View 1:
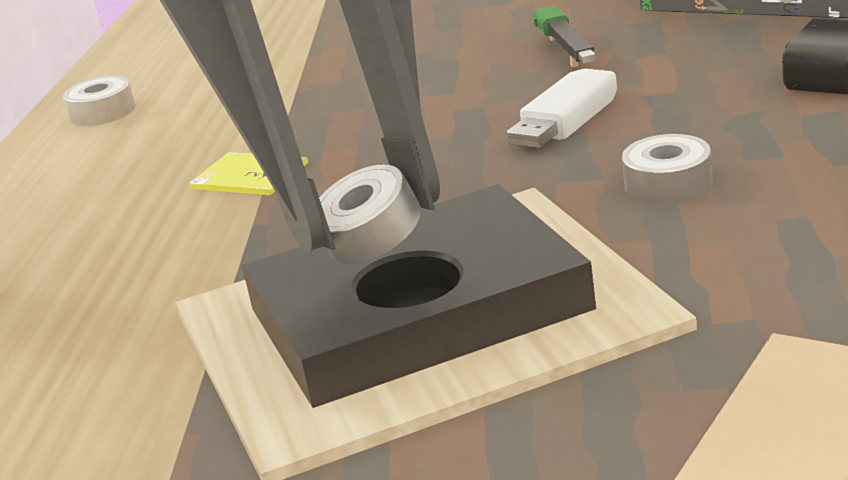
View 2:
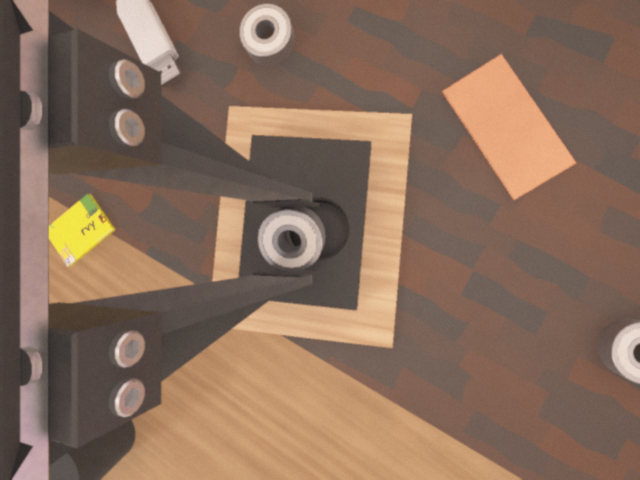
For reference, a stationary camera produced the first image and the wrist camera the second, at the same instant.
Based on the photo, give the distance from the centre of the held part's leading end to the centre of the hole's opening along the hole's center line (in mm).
12 mm

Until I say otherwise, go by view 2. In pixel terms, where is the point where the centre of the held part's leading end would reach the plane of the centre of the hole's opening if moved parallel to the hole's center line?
[299, 236]

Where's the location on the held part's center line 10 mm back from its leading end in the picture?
[289, 241]

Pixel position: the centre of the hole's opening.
[317, 229]

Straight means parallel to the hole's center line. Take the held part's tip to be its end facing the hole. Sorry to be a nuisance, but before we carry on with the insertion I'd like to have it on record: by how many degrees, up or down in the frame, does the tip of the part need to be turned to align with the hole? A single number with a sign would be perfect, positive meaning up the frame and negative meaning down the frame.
-18°

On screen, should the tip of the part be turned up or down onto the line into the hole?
down

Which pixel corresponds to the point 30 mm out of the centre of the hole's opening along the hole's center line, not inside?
[306, 224]

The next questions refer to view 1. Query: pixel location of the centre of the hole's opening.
[407, 278]

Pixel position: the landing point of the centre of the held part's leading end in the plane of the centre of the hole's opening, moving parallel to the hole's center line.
[382, 270]

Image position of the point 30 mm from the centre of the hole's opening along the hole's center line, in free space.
[387, 169]

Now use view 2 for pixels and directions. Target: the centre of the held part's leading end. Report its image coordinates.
[294, 234]

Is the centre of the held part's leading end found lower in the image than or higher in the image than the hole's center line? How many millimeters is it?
lower, 3 mm

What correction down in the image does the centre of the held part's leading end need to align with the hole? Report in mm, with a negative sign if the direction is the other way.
-3

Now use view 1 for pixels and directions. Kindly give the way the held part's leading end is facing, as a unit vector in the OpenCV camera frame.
[0.43, 0.74, 0.52]

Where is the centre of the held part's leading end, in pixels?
[374, 228]

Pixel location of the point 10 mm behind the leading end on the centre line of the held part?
[356, 198]
